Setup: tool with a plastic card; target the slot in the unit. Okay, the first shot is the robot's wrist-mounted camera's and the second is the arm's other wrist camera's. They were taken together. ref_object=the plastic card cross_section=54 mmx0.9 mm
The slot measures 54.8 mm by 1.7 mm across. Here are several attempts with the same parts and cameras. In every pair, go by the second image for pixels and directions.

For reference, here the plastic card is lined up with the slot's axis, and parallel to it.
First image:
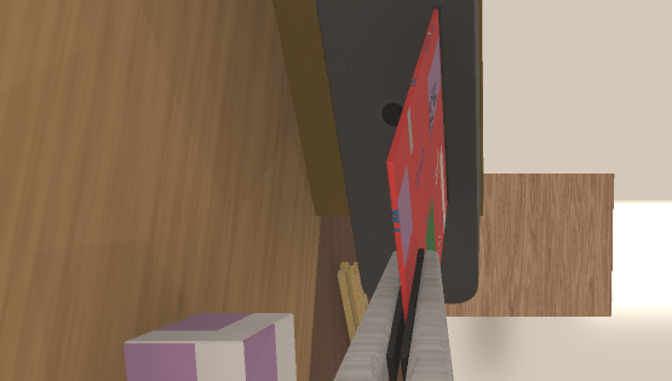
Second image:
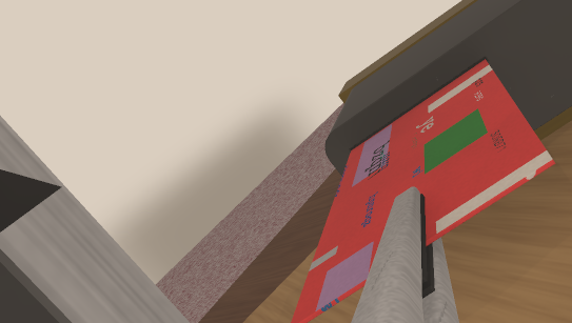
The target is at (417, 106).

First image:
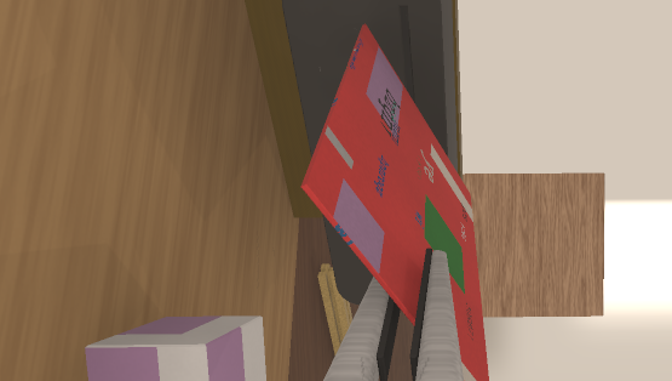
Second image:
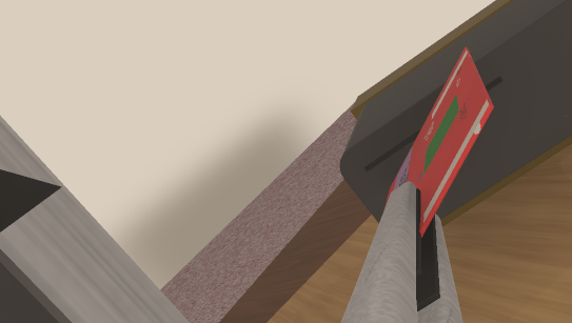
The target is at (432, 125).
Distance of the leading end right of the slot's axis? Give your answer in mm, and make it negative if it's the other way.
-1

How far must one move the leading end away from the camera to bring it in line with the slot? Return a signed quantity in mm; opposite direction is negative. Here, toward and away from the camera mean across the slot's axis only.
2

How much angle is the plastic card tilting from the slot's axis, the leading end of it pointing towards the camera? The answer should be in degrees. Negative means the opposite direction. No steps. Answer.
-3

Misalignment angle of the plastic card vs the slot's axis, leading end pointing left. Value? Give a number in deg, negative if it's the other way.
-2

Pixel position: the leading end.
(427, 119)

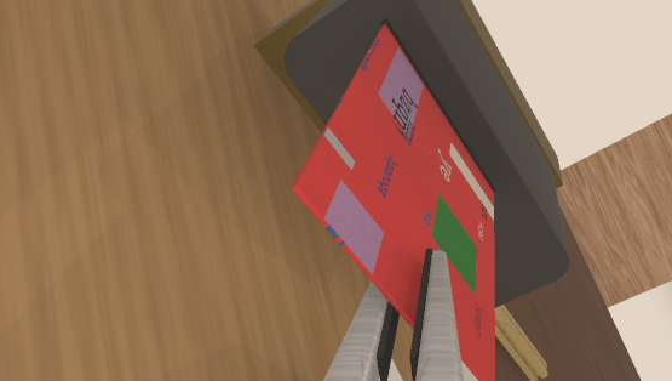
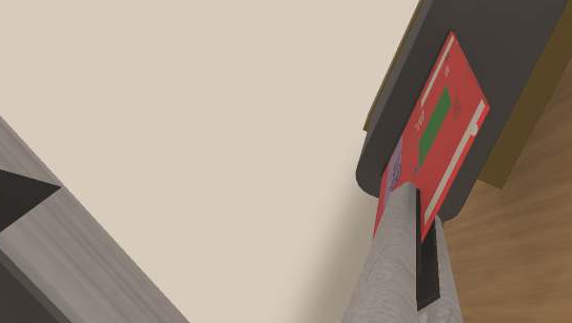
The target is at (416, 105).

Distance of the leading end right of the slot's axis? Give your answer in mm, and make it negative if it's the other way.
0

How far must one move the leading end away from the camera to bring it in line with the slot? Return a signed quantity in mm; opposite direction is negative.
0

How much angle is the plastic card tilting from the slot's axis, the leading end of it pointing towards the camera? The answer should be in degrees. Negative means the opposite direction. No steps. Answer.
0

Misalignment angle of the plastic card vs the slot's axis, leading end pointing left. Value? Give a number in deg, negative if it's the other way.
0

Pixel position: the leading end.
(416, 105)

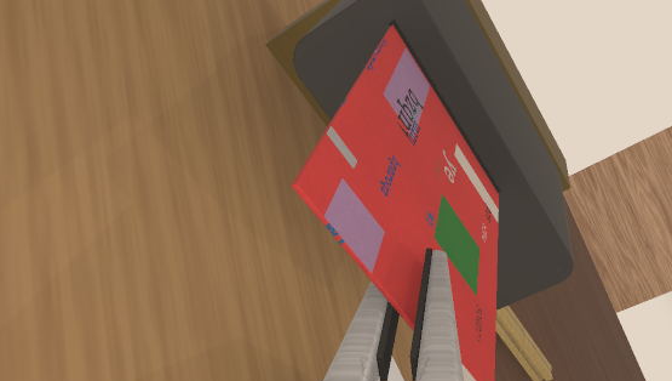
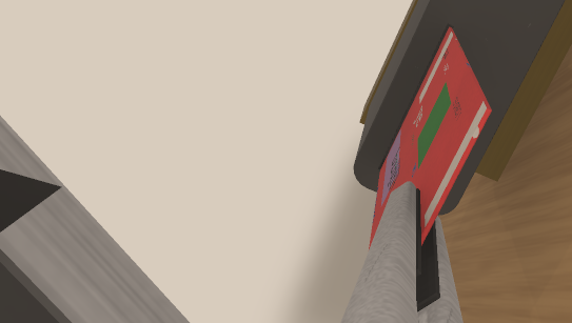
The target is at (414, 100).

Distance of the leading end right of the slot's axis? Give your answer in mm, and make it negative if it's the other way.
0

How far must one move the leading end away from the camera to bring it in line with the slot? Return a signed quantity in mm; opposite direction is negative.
0

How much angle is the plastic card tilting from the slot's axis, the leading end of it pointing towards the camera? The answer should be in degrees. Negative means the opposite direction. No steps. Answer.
0

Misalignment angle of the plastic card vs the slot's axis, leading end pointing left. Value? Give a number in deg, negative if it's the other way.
0

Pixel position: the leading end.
(414, 101)

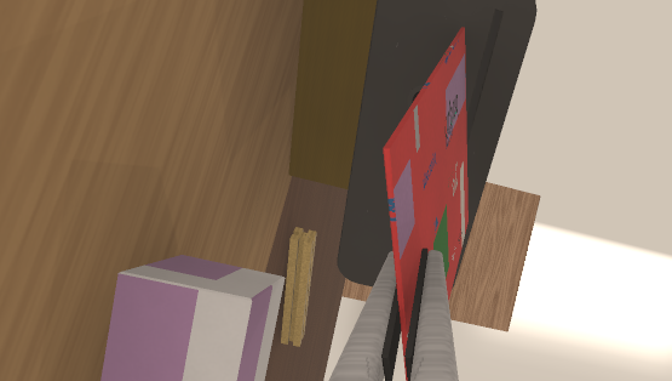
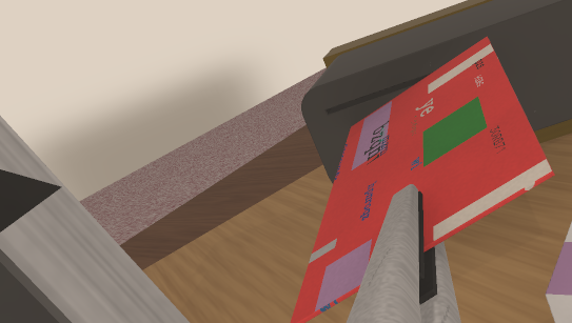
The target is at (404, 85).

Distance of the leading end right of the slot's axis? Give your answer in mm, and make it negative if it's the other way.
4

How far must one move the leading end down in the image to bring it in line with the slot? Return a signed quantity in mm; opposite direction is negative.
1

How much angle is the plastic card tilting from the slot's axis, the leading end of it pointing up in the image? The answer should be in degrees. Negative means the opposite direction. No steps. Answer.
6

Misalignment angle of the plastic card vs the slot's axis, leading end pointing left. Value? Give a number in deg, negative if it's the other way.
0

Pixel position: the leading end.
(417, 83)

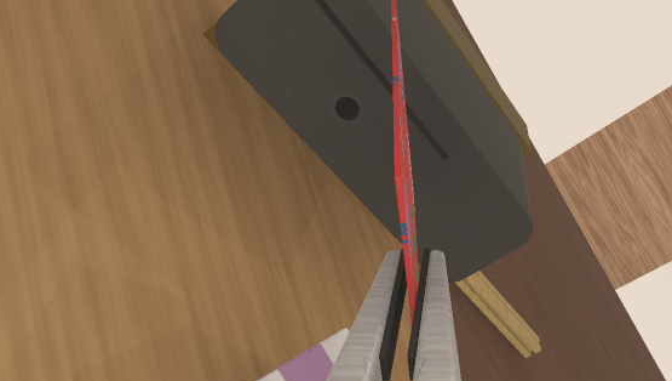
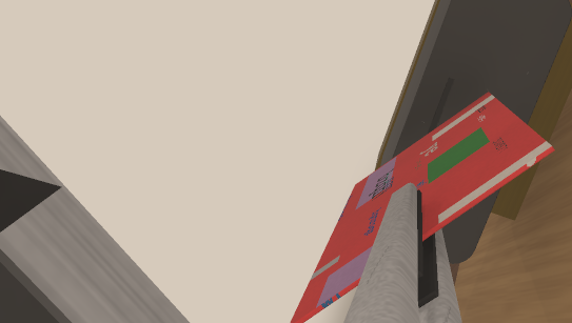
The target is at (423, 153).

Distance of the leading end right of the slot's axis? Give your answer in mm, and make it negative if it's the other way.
0

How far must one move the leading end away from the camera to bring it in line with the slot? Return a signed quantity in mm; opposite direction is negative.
6

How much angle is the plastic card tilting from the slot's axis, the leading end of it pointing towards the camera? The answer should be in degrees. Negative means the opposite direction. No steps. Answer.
-7

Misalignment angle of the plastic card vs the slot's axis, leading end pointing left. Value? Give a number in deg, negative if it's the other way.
0

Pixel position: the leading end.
(422, 139)
